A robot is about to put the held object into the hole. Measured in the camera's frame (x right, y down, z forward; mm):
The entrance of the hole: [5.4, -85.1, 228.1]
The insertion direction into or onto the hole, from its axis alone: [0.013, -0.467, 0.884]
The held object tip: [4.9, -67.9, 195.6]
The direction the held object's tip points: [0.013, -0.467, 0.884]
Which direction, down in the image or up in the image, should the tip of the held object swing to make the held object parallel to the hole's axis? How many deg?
0°

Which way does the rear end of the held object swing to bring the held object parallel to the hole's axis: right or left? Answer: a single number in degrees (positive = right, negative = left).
0

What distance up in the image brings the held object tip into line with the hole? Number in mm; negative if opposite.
0.0
